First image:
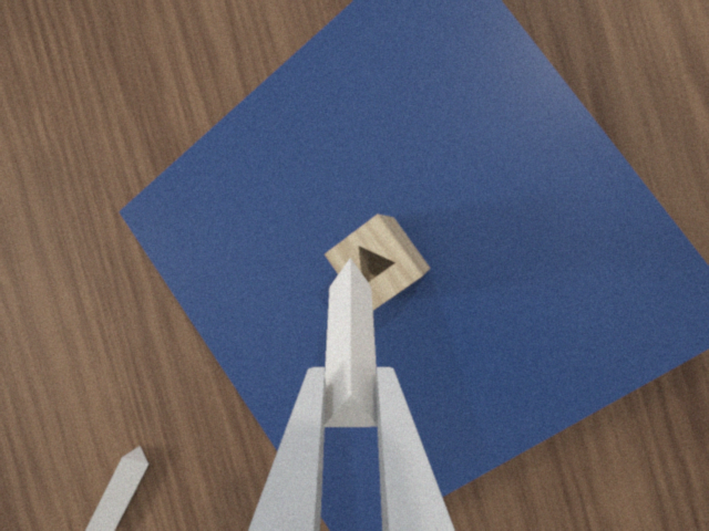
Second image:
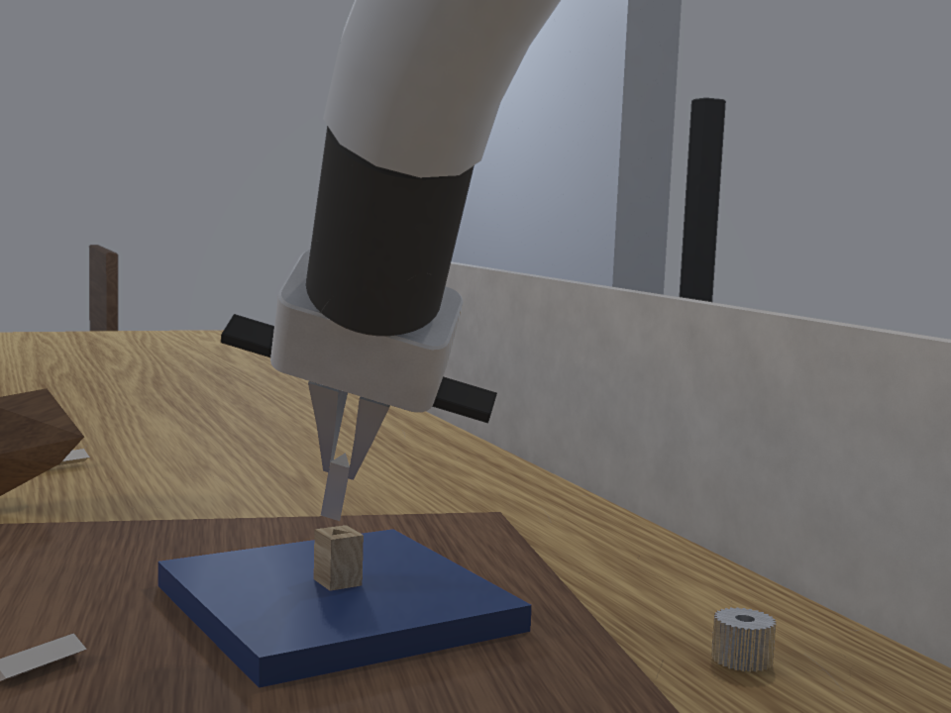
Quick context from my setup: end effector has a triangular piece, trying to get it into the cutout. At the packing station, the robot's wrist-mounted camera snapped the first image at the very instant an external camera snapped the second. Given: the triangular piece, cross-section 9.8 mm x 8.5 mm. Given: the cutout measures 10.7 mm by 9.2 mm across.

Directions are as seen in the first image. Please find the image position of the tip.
(350, 277)
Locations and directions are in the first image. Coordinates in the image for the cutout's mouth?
(372, 264)
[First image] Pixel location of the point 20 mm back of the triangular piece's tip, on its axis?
(350, 338)
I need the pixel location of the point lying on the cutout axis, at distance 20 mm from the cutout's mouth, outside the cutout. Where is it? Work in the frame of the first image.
(353, 271)
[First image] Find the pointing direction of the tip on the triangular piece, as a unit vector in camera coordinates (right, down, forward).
[-0.01, -0.59, 0.81]
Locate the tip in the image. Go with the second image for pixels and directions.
(331, 514)
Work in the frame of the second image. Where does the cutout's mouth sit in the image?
(338, 532)
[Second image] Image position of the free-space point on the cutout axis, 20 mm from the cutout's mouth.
(339, 492)
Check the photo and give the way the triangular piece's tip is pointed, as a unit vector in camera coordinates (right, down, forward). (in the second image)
[-0.20, 0.73, 0.65]
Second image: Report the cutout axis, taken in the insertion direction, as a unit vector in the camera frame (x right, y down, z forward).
[-0.04, 0.99, 0.13]
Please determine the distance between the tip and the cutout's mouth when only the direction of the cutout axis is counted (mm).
9.6
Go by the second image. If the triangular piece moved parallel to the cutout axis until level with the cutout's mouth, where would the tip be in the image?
(331, 533)
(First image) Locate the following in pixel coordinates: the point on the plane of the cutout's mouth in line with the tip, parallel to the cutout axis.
(359, 274)
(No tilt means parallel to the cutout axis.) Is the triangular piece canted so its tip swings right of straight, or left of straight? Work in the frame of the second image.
Left
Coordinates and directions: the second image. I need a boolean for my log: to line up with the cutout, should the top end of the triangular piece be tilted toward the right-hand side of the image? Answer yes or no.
no
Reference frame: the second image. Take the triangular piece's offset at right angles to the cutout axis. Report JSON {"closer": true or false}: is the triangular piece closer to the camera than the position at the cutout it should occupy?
{"closer": true}
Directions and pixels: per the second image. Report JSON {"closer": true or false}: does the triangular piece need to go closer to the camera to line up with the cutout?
{"closer": false}
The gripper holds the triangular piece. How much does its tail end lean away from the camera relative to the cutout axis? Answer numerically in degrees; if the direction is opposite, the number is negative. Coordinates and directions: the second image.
-34
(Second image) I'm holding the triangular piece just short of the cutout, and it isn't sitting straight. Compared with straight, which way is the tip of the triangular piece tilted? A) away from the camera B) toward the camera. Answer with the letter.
A
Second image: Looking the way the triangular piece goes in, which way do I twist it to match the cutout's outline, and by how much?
Counterclockwise, 40°
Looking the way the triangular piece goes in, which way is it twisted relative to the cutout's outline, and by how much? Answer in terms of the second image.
Clockwise, 40°
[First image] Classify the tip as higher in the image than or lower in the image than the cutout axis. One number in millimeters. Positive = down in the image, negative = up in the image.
2.4
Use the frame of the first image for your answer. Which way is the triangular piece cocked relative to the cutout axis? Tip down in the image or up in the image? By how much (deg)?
32° up
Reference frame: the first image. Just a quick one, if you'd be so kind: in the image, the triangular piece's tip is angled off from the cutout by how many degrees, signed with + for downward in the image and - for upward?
-32°
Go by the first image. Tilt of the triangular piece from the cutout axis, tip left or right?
left
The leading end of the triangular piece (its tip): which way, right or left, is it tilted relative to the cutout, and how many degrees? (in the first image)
Left, 12°
